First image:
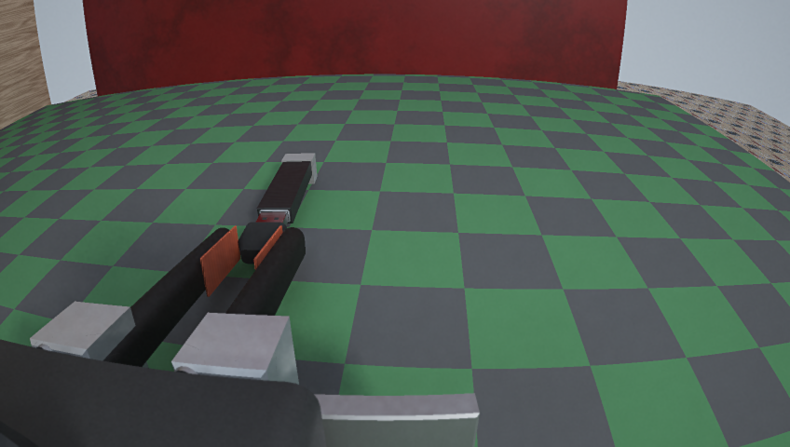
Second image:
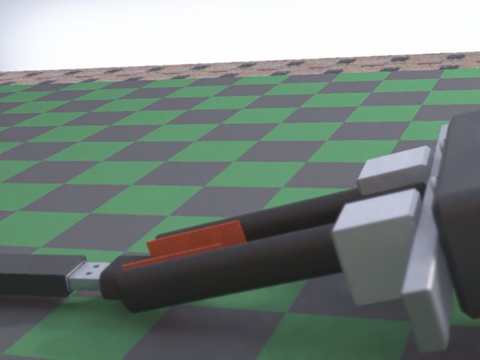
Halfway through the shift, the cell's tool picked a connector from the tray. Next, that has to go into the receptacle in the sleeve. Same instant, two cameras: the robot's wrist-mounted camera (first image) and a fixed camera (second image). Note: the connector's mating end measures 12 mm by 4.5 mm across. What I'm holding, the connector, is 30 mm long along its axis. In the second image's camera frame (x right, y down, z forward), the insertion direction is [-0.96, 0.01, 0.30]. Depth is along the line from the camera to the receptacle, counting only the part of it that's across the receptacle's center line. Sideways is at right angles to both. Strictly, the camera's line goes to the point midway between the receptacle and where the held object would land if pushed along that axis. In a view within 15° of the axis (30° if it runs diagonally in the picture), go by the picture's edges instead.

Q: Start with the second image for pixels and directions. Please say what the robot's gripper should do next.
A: It's lined up and straight, so slide it straight in.
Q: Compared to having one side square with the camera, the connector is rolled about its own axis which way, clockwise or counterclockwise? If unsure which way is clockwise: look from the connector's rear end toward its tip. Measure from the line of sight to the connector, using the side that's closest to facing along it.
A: Counterclockwise
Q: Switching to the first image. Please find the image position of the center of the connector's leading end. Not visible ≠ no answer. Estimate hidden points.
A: (274, 216)
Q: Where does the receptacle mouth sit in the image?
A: (274, 216)
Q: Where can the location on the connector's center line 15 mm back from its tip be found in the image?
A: (265, 235)
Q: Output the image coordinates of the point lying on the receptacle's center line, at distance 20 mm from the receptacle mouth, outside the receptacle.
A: (262, 241)
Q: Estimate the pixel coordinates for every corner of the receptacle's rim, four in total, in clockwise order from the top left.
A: (260, 211), (287, 211), (289, 220), (262, 221)
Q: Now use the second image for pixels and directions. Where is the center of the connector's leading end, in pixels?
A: (77, 275)
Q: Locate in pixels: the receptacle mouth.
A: (77, 275)
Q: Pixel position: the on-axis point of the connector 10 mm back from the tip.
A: (105, 276)
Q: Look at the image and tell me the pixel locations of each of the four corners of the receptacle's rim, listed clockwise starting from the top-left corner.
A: (66, 277), (84, 261), (87, 274), (69, 291)
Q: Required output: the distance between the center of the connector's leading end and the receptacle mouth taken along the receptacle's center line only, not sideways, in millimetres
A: 0.2
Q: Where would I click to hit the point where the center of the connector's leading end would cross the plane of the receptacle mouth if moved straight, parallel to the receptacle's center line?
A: (77, 275)
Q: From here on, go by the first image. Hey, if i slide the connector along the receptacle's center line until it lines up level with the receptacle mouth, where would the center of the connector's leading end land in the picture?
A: (274, 216)
